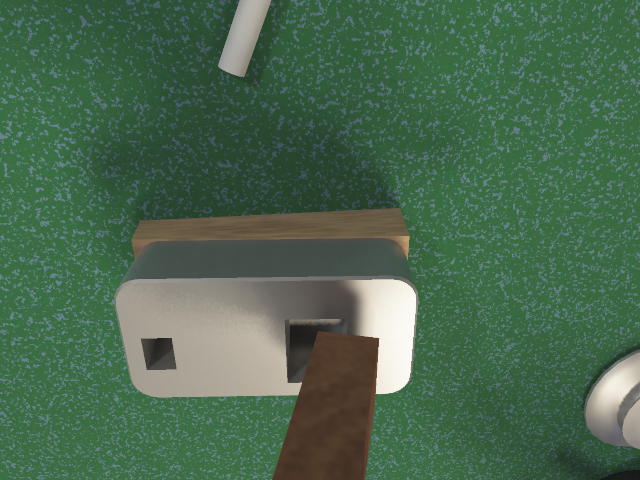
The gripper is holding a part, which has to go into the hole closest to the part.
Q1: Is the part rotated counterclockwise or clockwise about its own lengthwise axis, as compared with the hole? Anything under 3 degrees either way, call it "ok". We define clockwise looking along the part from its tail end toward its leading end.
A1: ok
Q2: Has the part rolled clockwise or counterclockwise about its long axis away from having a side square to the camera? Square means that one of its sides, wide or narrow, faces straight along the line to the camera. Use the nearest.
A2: Counterclockwise
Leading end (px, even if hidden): (347, 365)
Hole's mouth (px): (316, 351)
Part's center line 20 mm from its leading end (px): (337, 411)
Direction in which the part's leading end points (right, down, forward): [0.18, -0.44, 0.88]
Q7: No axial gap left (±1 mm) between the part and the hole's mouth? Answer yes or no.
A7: No
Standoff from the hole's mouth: 7.8 mm
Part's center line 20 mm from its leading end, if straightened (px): (351, 412)
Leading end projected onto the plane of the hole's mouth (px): (346, 349)
